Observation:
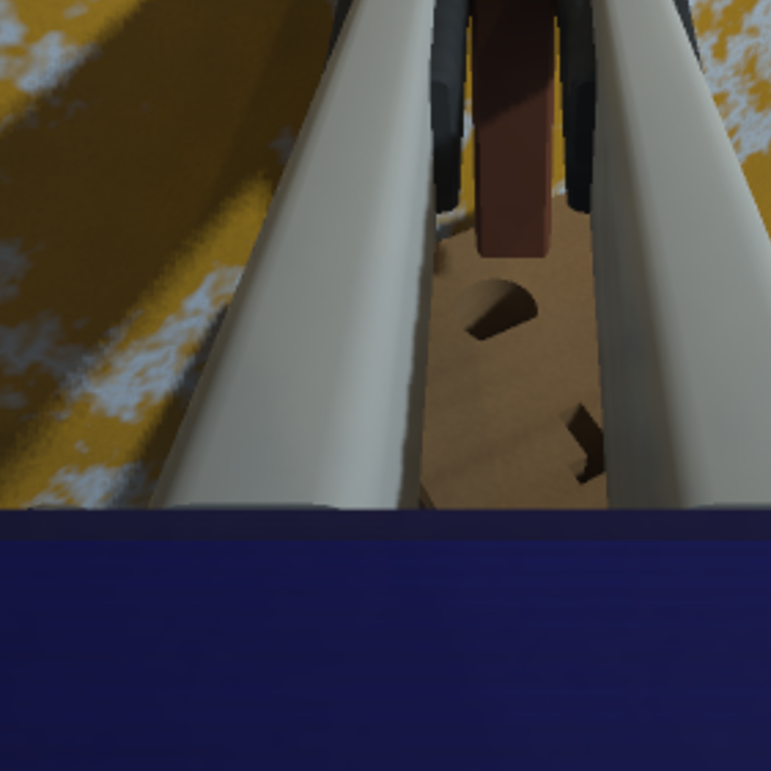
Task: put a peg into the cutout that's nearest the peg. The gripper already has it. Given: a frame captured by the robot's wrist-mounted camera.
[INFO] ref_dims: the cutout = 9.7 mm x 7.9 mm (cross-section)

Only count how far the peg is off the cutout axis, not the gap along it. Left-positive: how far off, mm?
-1.1 mm

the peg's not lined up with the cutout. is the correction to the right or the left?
to the left

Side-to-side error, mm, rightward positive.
1.1 mm

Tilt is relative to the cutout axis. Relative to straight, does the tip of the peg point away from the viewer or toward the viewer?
away

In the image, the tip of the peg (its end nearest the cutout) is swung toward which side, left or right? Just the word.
right

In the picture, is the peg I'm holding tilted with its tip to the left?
No

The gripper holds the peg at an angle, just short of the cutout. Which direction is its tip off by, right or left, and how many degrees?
Right, 4 degrees

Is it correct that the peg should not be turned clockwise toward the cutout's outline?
Yes

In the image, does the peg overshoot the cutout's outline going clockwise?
Yes.

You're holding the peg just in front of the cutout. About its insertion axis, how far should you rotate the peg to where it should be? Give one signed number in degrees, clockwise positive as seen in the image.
-32°
